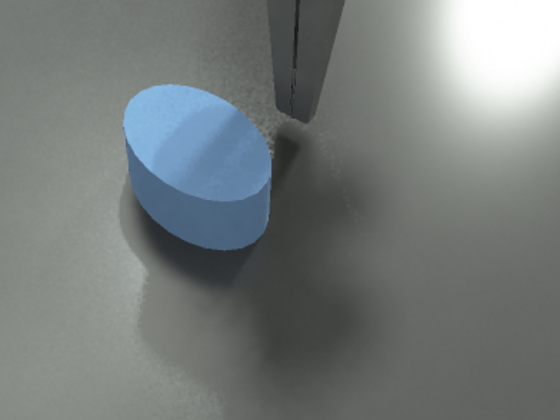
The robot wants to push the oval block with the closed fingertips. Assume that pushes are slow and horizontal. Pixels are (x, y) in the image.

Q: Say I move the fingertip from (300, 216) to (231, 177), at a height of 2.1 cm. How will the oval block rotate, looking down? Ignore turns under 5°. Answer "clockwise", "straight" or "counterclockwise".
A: straight
